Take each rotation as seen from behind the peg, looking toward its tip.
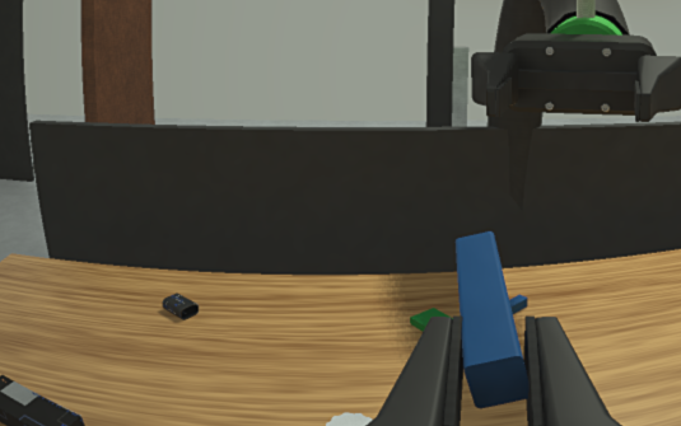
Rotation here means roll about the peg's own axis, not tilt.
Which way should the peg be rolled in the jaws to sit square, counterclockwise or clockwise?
Clockwise
